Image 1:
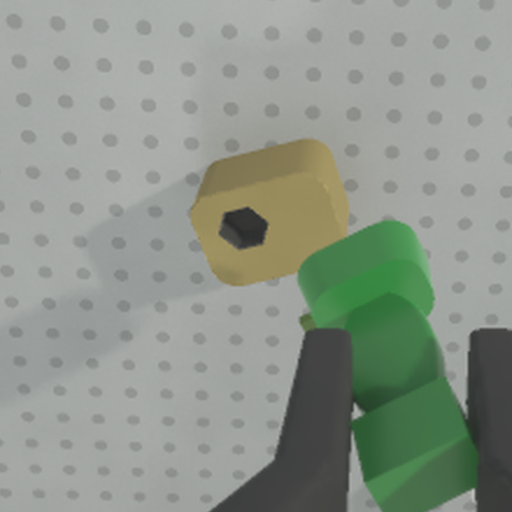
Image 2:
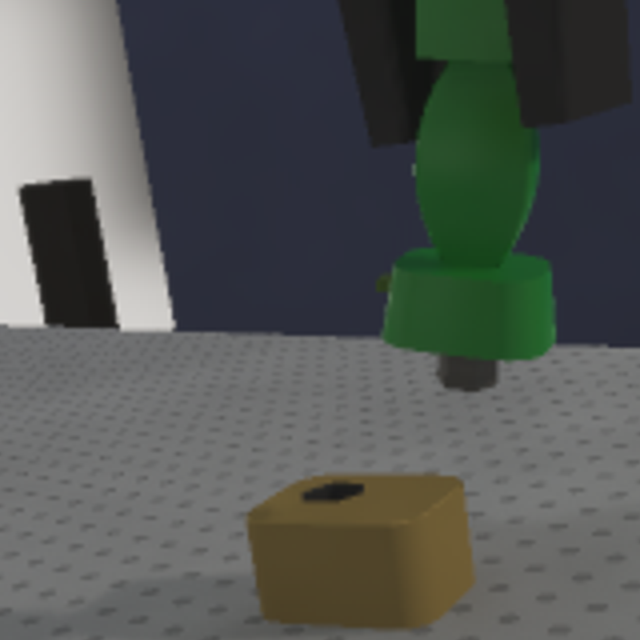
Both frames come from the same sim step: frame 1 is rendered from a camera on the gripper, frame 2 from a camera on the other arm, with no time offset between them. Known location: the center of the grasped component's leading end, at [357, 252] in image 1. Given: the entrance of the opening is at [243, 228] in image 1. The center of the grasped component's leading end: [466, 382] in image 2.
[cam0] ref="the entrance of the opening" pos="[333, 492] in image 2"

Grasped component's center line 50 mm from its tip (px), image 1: [412, 427]
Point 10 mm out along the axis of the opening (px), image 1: [236, 253]

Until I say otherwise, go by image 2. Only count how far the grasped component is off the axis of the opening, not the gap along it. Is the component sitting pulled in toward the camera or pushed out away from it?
Pulled in toward the camera, 13 mm.

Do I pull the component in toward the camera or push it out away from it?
Push it out away from the camera, 13 mm.

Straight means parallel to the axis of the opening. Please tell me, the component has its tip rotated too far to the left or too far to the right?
Too far to the left.

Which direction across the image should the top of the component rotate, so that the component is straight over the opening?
Left

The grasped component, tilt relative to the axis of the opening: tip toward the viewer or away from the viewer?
Away

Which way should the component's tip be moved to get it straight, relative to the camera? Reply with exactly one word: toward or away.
toward
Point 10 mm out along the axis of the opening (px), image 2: [324, 435]
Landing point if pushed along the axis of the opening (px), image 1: [359, 205]
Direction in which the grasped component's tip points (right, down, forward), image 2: [-0.01, 0.91, 0.41]
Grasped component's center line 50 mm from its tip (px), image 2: [482, 46]
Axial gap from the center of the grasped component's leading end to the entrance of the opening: 19 mm

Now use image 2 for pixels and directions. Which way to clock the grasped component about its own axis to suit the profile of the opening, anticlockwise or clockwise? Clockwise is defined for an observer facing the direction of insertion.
Clockwise

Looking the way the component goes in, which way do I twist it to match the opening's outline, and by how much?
Clockwise, 7°
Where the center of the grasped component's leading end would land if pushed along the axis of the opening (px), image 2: [480, 496]
